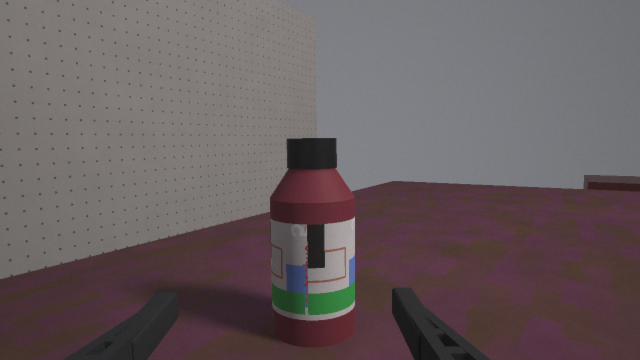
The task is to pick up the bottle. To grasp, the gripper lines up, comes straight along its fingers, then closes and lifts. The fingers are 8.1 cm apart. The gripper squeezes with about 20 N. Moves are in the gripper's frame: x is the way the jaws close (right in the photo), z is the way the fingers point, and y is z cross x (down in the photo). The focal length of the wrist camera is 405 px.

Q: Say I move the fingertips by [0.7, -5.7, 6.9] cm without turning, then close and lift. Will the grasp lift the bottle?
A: No

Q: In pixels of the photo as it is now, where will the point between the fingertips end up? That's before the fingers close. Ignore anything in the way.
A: [304, 149]

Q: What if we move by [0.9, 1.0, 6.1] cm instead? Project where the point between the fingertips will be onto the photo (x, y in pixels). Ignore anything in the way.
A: [309, 274]

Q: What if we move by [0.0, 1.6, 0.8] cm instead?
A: [287, 334]

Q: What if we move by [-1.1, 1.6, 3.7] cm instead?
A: [267, 304]

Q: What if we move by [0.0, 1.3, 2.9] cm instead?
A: [290, 305]

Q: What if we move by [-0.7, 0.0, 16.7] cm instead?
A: [288, 218]

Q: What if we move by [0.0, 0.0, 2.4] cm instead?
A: [288, 281]

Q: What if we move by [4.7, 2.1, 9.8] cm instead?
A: [369, 272]
